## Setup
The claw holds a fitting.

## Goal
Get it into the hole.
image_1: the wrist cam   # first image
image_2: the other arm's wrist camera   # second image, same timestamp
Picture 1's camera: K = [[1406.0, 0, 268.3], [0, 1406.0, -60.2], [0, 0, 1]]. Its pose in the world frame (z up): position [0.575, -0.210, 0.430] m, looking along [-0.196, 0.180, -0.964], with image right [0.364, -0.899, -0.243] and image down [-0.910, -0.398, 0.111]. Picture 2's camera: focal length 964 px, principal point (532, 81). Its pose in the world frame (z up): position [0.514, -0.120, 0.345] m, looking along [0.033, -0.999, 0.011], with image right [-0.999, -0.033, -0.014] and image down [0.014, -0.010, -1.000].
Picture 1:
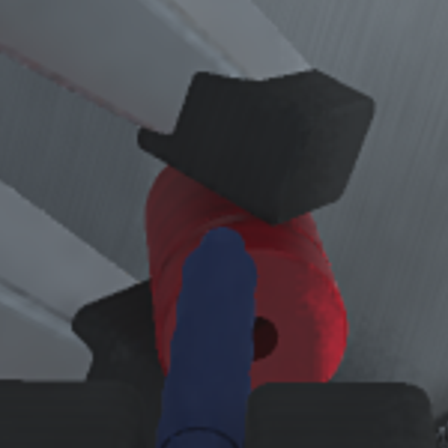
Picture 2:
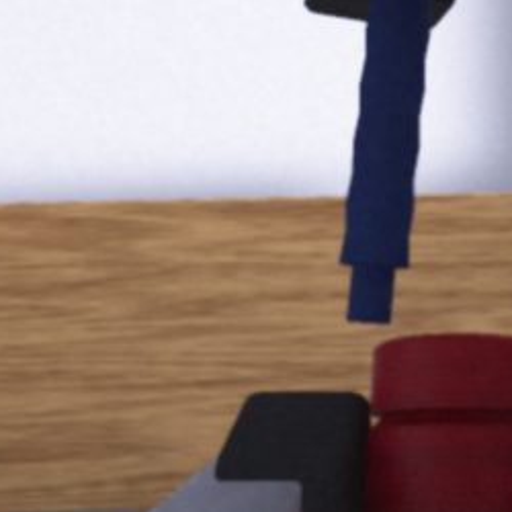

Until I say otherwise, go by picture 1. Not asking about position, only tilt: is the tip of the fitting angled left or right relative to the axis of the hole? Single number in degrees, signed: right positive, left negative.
8.4

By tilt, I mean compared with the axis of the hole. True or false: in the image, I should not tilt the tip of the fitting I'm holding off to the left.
False

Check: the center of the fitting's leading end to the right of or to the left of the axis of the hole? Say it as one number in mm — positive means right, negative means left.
-0.9

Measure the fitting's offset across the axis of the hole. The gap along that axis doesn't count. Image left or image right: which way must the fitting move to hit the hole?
Image right

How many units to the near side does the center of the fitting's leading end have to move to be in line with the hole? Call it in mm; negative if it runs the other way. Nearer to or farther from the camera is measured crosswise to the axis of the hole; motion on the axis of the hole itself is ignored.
-9.3

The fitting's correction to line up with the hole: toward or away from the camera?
Away
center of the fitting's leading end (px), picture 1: (222, 246)
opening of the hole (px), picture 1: (253, 338)
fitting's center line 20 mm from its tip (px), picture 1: (207, 395)
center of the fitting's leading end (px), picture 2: (368, 323)
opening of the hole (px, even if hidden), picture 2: (466, 347)
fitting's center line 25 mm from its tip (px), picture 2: (398, 28)
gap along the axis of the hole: 1.1 mm
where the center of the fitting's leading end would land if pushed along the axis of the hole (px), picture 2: (367, 337)
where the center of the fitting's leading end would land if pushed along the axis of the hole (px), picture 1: (221, 240)
